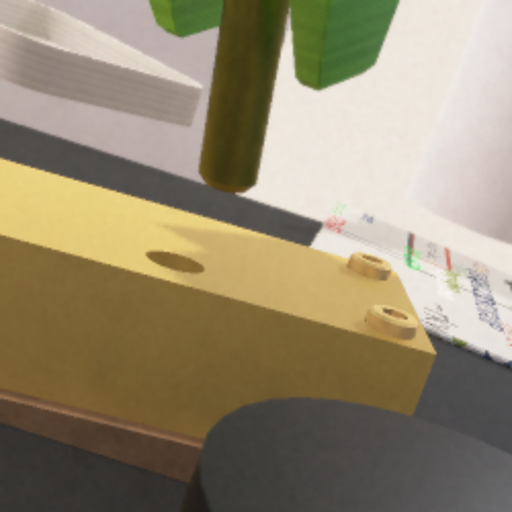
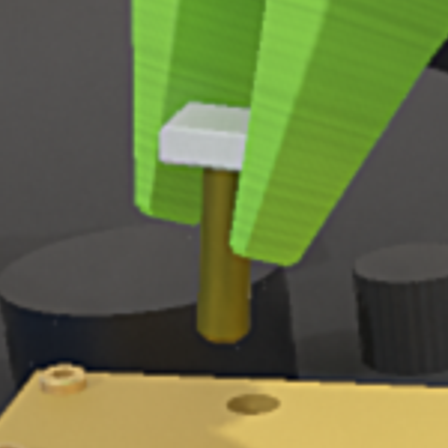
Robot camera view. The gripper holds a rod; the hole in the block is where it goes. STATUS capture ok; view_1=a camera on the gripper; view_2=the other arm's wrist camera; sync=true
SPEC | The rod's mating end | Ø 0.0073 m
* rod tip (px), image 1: [225, 187]
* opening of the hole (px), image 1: [175, 261]
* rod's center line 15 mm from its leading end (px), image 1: [248, 50]
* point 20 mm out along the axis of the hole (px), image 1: [212, 93]
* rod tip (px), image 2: [222, 336]
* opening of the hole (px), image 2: [253, 404]
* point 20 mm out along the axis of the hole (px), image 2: [247, 273]
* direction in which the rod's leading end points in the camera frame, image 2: [-0.11, 0.93, 0.36]
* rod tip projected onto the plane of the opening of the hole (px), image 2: [225, 403]
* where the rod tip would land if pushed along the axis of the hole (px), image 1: [205, 269]
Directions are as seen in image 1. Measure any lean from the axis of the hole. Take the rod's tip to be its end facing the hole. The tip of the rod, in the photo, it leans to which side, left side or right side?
right
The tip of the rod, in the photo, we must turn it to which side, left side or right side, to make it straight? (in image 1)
left
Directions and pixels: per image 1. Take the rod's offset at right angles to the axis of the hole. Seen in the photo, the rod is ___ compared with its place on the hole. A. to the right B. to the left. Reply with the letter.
A
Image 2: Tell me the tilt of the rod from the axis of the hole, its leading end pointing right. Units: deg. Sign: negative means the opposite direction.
-5
